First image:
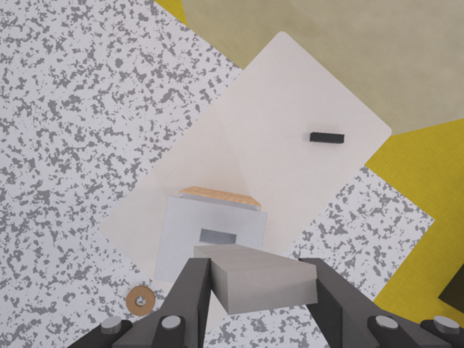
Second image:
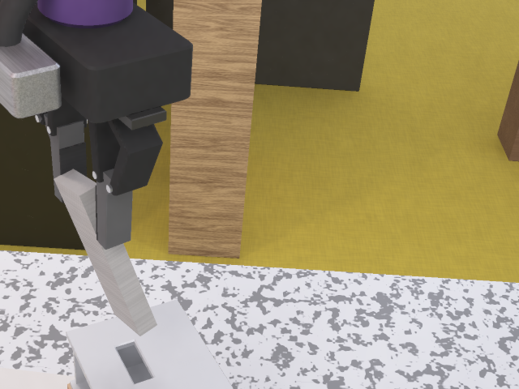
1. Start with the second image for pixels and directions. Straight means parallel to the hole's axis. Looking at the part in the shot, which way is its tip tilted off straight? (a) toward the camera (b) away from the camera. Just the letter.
a
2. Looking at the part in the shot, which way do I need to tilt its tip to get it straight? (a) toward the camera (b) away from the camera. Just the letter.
b
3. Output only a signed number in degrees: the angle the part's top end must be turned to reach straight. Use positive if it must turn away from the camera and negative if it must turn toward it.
-6.7
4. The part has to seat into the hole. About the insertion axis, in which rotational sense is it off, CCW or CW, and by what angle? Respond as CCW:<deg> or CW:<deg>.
CCW:10.0
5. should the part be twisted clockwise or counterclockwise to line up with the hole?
clockwise
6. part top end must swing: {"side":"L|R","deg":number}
{"side":"R","deg":18.2}
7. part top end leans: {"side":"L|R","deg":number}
{"side":"L","deg":18.2}
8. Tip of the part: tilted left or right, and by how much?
Right by 18.2°
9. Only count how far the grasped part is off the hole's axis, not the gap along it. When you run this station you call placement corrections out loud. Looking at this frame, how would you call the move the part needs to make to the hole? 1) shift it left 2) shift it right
1
